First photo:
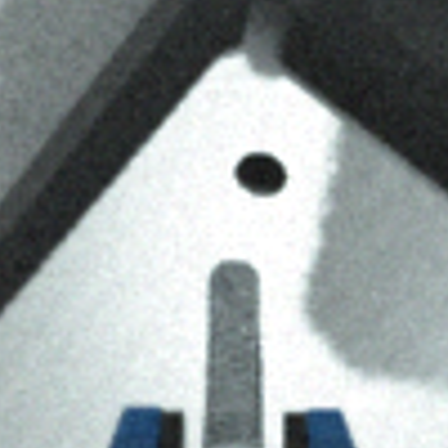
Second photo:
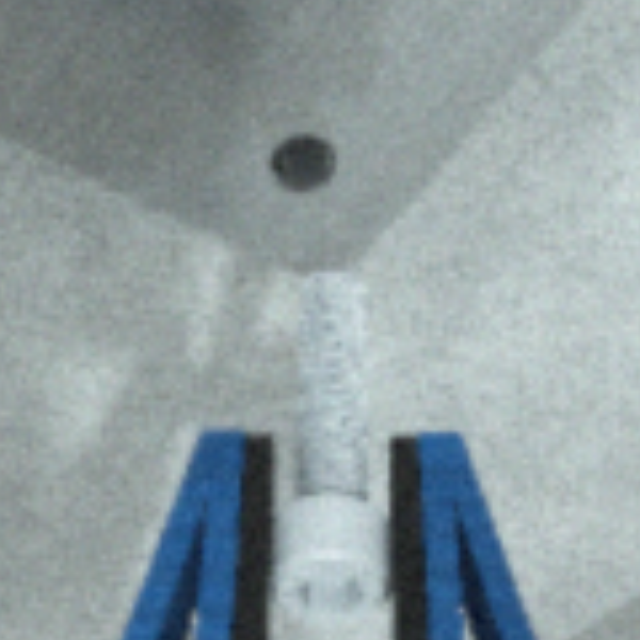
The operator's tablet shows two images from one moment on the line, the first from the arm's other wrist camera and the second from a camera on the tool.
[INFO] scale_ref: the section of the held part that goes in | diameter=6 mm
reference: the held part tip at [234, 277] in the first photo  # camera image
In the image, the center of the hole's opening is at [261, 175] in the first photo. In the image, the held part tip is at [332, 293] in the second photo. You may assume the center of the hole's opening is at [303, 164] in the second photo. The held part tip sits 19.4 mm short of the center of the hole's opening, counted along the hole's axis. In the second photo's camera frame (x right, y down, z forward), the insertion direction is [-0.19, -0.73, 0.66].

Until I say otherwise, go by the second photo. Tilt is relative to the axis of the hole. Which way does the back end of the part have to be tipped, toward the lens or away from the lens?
Away from the lens
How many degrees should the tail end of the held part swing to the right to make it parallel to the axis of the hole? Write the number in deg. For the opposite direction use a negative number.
8
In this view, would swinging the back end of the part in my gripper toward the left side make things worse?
Yes
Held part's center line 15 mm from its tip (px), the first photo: [234, 376]
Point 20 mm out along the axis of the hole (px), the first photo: [236, 282]
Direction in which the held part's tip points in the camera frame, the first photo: [-0.05, -0.73, 0.68]
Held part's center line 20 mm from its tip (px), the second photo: [331, 455]
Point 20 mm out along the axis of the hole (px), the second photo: [331, 296]
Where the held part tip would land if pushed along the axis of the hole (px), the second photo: [305, 166]
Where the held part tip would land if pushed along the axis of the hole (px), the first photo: [259, 173]
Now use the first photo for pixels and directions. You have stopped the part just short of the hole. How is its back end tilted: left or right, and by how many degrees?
Right, 8°
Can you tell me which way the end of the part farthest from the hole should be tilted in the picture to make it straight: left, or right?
Left
